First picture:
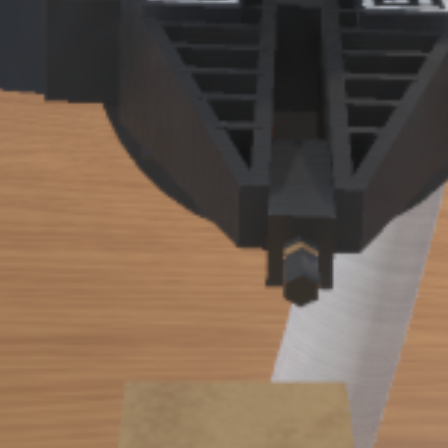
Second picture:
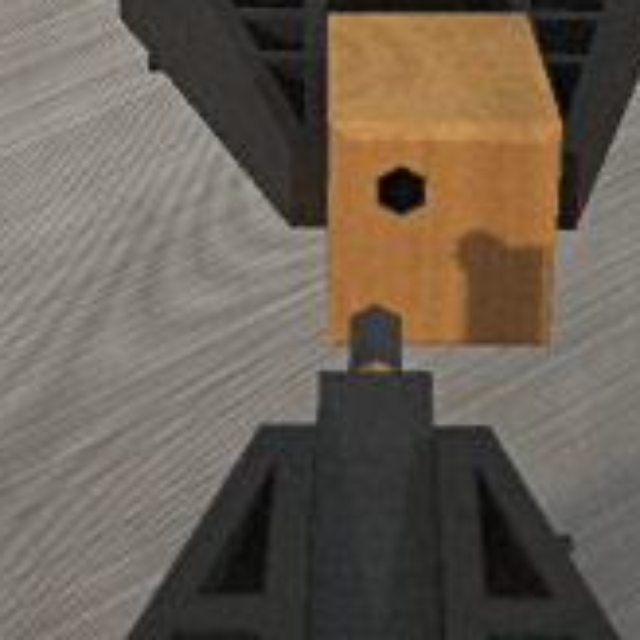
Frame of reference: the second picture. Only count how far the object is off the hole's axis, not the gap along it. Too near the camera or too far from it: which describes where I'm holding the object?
Too near the camera.
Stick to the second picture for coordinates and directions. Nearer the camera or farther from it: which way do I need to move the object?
Farther from it.
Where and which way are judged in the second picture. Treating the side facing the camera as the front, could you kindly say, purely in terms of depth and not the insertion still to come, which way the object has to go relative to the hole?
Toward the back
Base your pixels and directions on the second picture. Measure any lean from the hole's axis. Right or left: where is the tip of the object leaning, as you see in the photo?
right
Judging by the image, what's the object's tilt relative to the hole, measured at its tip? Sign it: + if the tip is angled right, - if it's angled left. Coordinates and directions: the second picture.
3°
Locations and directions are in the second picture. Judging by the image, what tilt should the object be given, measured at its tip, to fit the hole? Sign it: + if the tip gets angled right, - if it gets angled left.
-3°
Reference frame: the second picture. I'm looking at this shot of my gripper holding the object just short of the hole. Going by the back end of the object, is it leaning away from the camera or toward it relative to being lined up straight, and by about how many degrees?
Away from the camera, 8°
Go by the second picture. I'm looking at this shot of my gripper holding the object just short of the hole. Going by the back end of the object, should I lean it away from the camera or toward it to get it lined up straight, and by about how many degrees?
Toward the camera, 8°
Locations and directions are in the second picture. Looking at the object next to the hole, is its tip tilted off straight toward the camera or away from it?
Its tip is tilted off toward the camera.
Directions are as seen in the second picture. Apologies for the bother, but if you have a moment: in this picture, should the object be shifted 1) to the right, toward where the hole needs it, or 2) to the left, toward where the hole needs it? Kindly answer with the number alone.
1
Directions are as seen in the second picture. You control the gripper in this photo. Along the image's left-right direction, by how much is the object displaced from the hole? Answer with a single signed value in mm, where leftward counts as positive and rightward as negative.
+3.2 mm
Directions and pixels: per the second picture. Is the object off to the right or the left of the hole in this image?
The left
